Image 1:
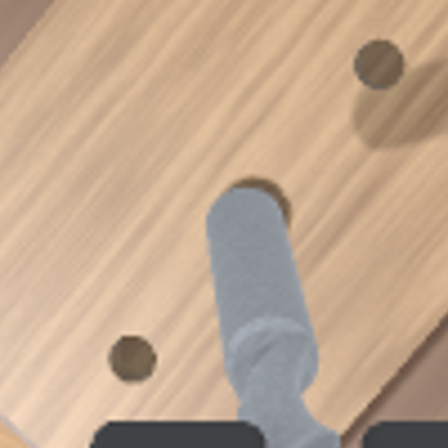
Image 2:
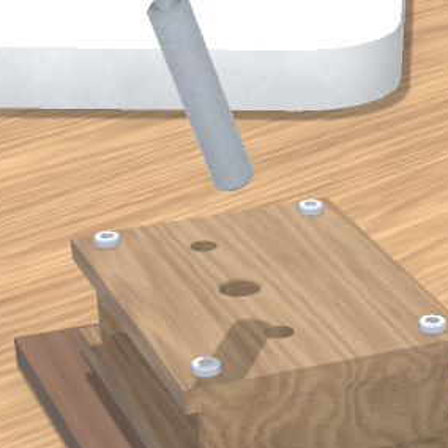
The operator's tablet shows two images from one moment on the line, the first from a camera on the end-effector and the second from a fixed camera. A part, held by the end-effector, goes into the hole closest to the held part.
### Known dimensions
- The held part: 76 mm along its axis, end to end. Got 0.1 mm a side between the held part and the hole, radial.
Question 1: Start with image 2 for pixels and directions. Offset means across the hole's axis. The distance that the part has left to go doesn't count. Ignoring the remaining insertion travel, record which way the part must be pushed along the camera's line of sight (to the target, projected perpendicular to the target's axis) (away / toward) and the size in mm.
Away, 4 mm
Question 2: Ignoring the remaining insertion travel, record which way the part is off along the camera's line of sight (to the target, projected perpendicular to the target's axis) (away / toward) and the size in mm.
Toward, 4 mm
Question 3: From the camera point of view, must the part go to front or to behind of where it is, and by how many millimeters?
To behind, 4 mm
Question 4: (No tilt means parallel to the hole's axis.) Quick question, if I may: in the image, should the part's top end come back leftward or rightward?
It should come back 16° rightward.
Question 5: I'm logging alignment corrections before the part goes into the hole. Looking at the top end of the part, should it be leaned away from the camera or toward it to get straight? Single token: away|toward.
away
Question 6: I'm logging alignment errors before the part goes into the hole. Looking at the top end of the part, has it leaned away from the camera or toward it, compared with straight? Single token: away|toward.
toward
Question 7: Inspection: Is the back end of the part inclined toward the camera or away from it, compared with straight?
The back end is inclined 8° toward the camera.
